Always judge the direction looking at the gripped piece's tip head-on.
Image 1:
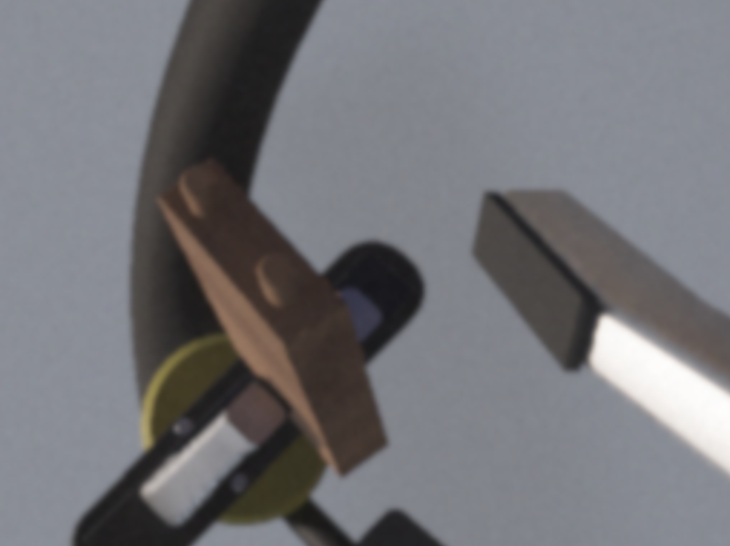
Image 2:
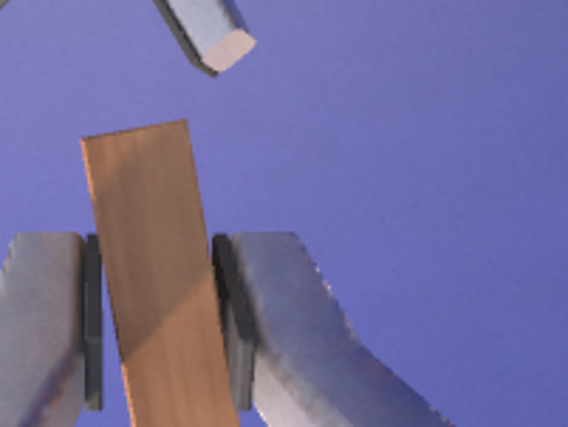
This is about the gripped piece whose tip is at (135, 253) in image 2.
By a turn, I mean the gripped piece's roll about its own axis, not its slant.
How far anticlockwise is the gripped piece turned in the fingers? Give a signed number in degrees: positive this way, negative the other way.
-10
